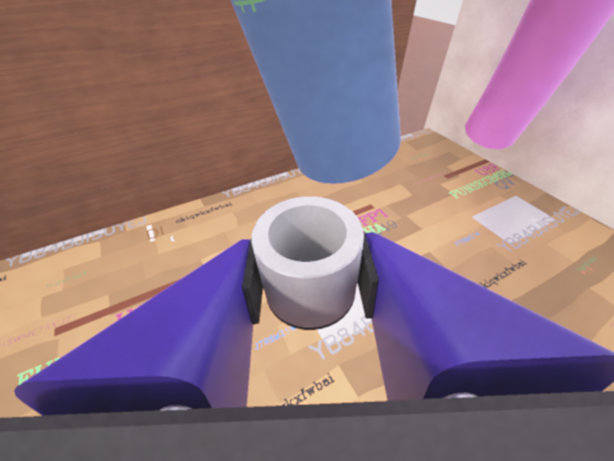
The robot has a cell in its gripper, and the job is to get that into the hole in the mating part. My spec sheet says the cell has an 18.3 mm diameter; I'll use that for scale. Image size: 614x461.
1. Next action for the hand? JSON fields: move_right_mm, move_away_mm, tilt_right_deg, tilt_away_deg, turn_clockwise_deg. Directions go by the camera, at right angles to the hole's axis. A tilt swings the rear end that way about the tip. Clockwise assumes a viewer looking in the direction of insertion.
{"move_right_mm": -8.3, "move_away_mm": 5.0, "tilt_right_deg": 14, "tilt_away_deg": 6, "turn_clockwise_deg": 0}
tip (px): [346, 149]
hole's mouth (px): [307, 230]
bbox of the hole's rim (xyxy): [267, 205, 346, 262]
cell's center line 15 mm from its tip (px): [326, 62]
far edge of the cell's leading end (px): [343, 121]
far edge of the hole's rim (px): [308, 205]
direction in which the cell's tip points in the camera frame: [0.31, 0.61, 0.73]
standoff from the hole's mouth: 25.9 mm
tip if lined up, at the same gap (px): [301, 136]
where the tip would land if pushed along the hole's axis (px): [340, 245]
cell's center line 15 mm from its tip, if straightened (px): [352, 54]
